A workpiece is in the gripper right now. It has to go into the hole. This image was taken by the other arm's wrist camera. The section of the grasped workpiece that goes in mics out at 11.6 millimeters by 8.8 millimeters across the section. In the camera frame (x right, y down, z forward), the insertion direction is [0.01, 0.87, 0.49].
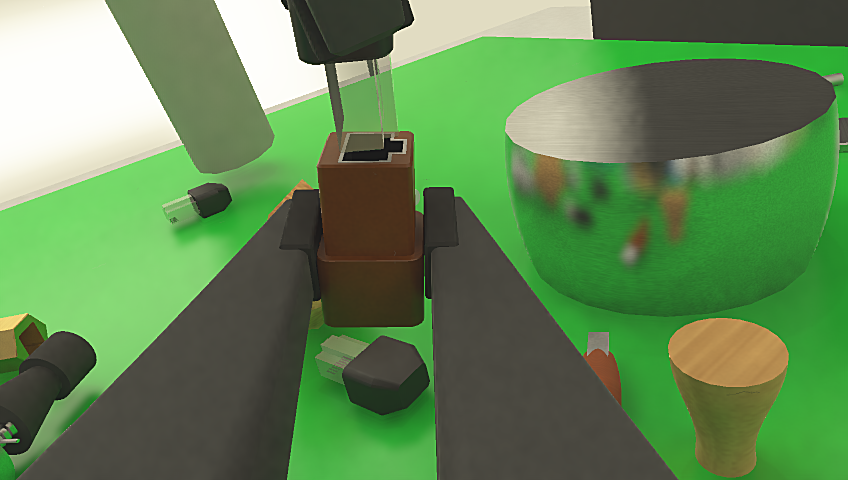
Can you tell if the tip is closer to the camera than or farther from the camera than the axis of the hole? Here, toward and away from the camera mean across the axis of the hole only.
closer
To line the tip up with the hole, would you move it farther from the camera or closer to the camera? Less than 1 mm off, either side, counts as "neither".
farther
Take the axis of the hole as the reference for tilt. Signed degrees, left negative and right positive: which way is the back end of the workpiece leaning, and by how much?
-5°
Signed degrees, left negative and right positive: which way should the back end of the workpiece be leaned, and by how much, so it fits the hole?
+5°
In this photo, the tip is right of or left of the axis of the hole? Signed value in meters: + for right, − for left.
-0.0006
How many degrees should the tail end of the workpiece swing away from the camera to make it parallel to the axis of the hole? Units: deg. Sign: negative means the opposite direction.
7
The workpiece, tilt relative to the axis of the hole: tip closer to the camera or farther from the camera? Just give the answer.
farther
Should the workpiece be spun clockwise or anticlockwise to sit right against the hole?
clockwise
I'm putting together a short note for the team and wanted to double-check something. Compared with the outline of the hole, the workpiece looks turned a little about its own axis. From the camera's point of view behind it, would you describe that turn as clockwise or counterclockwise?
Counterclockwise
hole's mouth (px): [367, 146]
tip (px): [363, 133]
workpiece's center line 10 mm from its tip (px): [354, 72]
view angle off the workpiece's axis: 63 deg
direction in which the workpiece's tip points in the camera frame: [0.08, 0.79, 0.60]
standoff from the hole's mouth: 0.0032 m
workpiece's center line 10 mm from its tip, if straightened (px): [359, 69]
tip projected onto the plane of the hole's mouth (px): [364, 152]
